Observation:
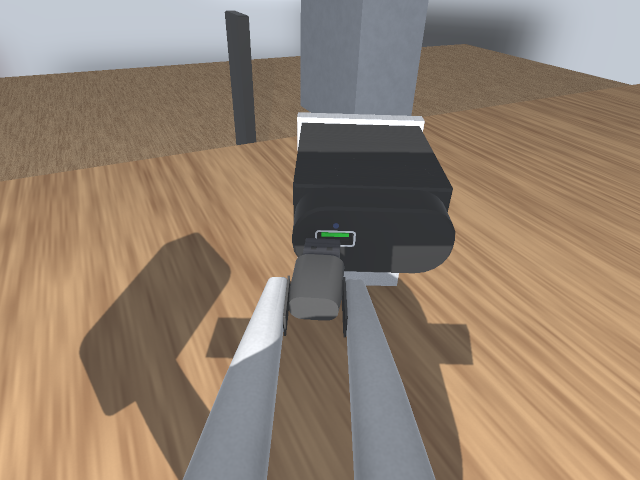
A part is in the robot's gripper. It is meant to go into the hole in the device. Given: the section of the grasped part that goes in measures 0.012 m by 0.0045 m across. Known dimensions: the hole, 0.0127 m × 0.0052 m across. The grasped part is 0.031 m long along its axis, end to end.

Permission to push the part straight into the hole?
Not yet. Swing the part's rear end 5° right and 3° towards the camera, pivoting on its tip. Move the part 4.2 mm right and 1.5 mm towards the camera. Then slide it straight in.
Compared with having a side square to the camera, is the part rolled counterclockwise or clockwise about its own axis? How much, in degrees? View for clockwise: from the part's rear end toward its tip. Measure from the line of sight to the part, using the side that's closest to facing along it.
Counterclockwise, 7°
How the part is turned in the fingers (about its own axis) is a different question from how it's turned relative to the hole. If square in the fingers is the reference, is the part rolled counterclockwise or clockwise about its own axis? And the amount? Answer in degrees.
Counterclockwise, 2°
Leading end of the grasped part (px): (323, 243)
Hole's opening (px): (335, 238)
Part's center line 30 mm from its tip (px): (313, 305)
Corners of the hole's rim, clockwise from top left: (317, 231), (353, 232), (352, 245), (316, 244)
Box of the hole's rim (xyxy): [316, 231, 353, 245]
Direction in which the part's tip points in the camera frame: [0.10, -0.60, 0.79]
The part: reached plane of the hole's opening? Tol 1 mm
Yes
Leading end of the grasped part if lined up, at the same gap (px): (335, 239)
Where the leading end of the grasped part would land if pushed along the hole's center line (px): (323, 242)
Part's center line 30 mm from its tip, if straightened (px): (322, 302)
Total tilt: 6°
